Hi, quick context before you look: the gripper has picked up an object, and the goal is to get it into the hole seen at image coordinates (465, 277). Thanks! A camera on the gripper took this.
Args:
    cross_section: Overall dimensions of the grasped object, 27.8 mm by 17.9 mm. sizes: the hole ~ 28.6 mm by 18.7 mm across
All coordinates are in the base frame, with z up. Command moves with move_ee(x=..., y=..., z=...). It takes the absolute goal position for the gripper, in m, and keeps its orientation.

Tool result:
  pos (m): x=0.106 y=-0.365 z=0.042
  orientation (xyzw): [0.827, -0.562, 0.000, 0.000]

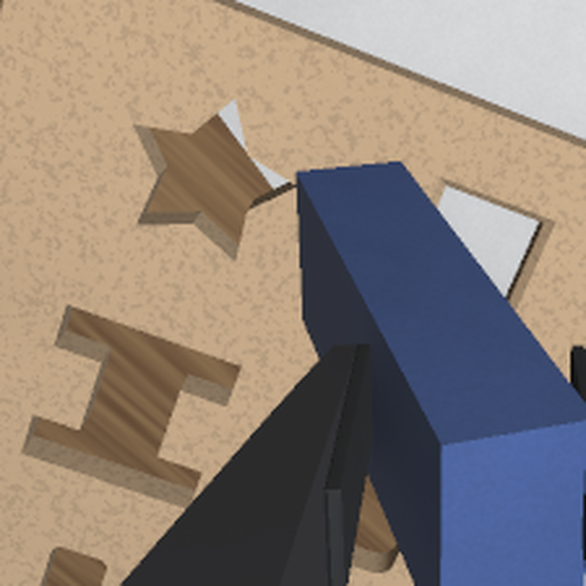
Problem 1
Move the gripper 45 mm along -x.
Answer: move_ee(x=0.061, y=-0.365, z=0.042)
